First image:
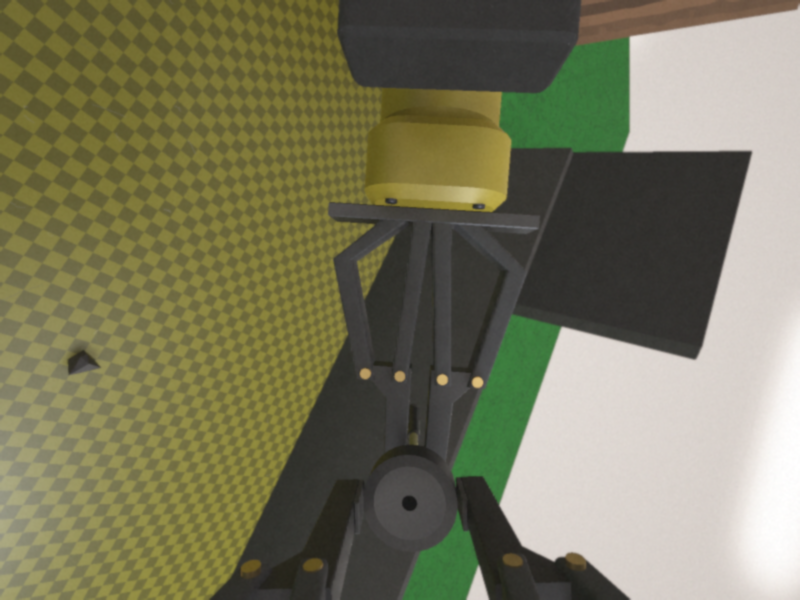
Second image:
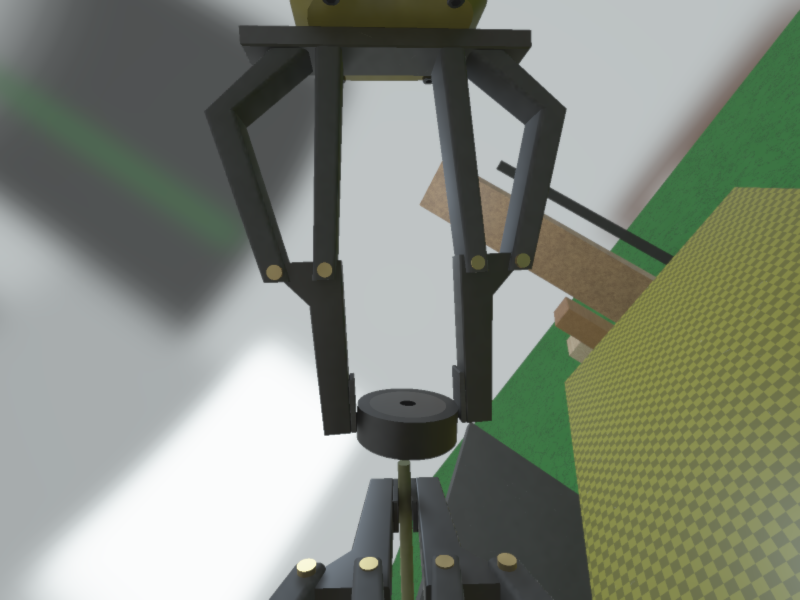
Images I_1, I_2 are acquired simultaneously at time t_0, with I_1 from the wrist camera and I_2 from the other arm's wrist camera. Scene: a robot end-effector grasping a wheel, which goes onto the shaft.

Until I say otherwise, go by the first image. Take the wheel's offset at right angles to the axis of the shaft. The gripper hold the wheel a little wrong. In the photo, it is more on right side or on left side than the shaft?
Left side
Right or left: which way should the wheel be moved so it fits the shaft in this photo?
right
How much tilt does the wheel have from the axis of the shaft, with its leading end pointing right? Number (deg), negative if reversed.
3.7
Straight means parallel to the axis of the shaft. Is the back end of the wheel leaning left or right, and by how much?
Left, 3.7°
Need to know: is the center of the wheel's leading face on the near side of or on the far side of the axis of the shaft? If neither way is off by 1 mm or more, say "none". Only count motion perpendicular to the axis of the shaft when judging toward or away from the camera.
near side
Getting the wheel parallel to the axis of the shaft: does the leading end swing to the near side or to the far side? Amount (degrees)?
near side, 0.9 degrees
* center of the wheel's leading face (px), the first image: (411,488)
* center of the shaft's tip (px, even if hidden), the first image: (413,488)
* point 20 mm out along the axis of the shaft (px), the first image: (413,513)
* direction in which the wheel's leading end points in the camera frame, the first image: [0.10, 0.03, 0.99]
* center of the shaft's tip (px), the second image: (403,462)
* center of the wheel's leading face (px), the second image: (406,437)
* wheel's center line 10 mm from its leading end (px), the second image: (407,409)
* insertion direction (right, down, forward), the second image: [0.03, 1.00, 0.06]
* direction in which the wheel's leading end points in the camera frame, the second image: [-0.04, 1.00, 0.07]
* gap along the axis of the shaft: 11.4 mm
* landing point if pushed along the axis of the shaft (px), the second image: (407,469)
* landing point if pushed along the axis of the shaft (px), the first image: (411,475)
